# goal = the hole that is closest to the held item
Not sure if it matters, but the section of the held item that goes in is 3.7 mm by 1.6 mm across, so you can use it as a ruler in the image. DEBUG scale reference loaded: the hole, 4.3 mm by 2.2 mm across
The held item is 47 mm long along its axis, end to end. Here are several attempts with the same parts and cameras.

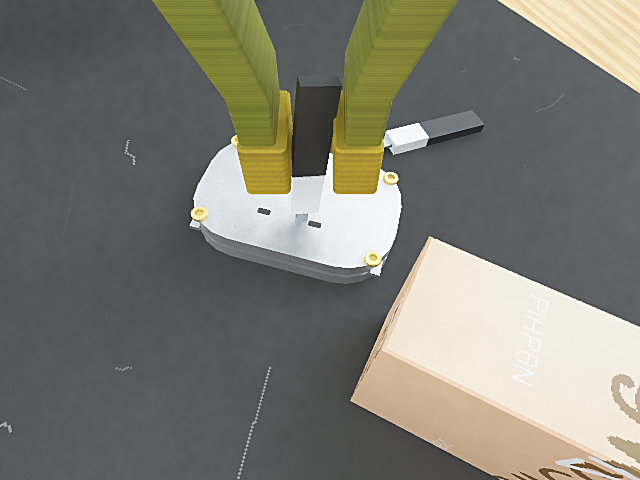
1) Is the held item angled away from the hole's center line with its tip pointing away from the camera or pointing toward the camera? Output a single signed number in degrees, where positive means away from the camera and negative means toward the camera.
-4

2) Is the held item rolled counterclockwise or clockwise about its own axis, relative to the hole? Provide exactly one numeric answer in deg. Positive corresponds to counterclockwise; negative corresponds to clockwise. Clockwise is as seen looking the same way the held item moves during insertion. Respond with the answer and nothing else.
27

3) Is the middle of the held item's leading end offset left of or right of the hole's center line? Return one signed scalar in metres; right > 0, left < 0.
-0.0043

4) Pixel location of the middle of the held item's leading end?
(301, 220)

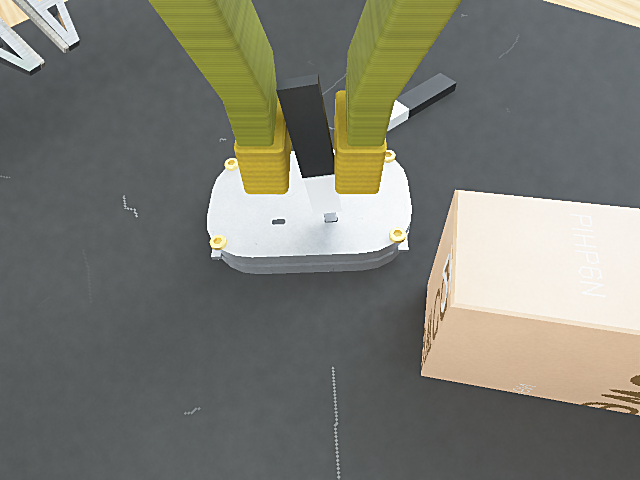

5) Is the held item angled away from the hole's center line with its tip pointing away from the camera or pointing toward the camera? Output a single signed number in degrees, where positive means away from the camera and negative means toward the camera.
-3

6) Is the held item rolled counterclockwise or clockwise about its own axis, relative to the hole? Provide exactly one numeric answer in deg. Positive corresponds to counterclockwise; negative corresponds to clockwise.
0

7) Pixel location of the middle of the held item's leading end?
(331, 219)

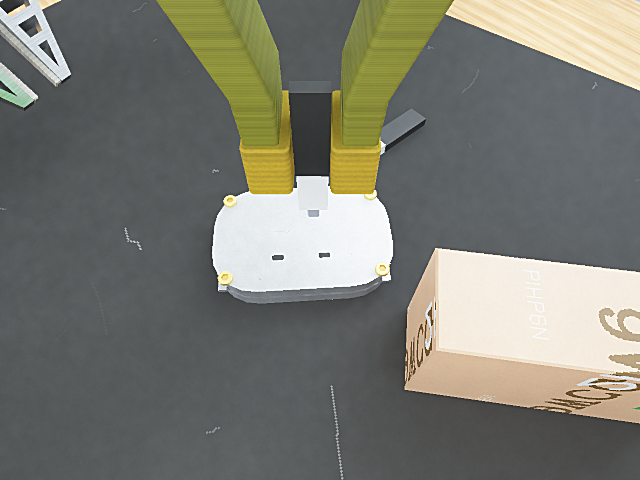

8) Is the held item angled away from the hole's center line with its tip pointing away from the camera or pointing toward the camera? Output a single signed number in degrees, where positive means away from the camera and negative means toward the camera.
0

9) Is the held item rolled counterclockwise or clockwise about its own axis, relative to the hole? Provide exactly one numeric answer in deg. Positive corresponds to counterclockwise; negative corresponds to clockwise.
-4

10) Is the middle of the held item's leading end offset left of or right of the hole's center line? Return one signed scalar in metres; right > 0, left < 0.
-0.0034

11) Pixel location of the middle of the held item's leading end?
(313, 214)

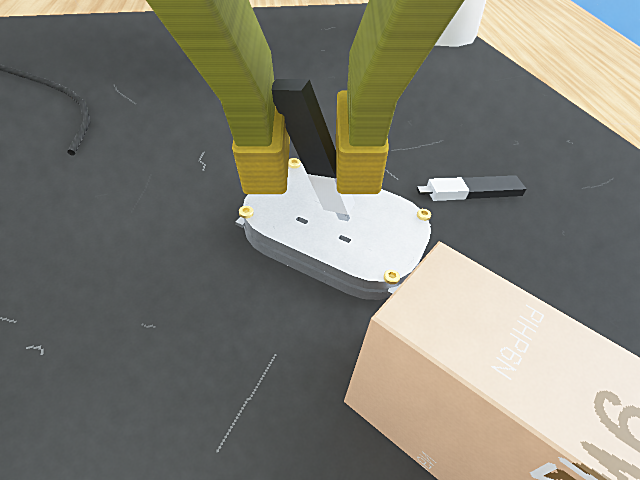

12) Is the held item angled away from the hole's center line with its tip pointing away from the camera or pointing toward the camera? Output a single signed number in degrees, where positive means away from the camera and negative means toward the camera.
9

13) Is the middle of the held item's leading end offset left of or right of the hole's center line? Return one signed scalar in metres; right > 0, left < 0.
-0.0013

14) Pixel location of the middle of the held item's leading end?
(344, 218)

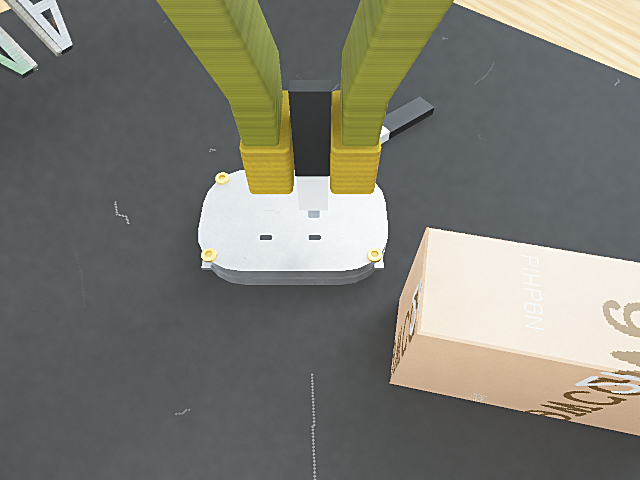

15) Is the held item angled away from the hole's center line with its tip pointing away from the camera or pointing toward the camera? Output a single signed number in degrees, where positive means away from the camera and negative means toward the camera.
0

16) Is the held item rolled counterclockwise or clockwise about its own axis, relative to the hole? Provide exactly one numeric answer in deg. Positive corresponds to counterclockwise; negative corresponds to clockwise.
0

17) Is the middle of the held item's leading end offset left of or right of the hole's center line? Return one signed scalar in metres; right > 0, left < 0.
0.0000

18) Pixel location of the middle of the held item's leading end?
(313, 215)
